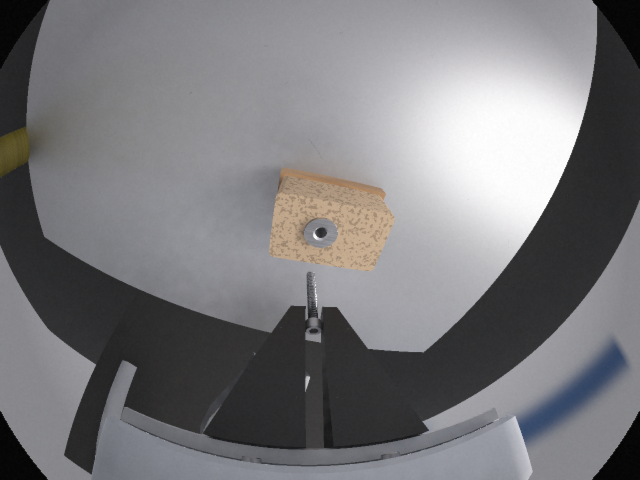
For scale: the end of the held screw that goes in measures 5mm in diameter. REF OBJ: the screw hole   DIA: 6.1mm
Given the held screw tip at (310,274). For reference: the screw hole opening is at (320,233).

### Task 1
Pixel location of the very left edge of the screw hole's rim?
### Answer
(314,234)

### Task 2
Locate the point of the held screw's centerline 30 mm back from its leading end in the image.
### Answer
(312,316)

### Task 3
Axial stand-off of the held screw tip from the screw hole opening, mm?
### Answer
1.4 mm

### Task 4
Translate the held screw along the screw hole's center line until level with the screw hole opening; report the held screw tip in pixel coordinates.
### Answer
(310,272)

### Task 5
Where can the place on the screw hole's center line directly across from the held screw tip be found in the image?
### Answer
(321,235)

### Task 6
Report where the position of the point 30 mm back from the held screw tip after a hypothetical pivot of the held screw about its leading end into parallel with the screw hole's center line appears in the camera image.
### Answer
(310,316)

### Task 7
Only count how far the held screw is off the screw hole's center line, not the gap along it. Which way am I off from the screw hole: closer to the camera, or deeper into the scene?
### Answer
Deeper into the scene.

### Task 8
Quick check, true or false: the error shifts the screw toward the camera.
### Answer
False

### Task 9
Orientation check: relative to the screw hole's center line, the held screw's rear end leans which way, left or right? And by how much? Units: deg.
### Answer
Right, 2 degrees
